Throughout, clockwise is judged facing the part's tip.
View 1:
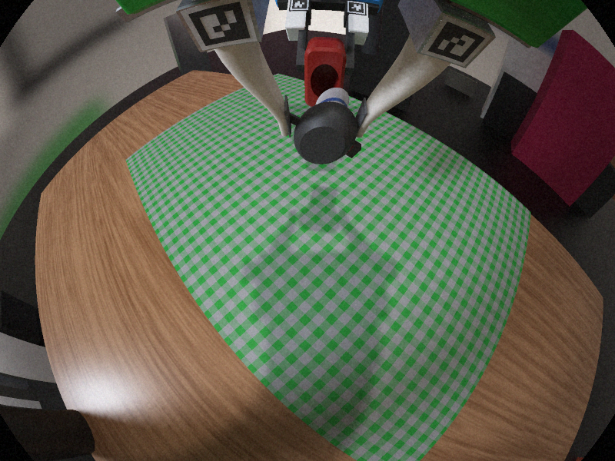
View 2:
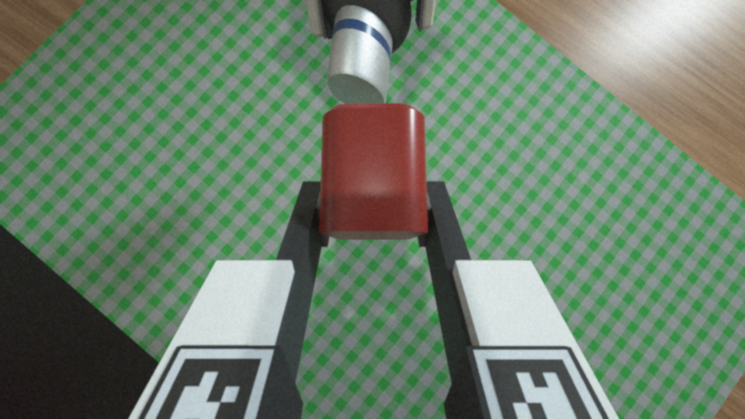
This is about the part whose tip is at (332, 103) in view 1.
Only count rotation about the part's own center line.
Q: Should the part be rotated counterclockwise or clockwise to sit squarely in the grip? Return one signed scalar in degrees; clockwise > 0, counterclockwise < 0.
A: 27
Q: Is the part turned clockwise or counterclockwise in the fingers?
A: Counterclockwise
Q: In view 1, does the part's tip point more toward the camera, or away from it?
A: Away
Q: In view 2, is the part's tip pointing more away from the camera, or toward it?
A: Toward
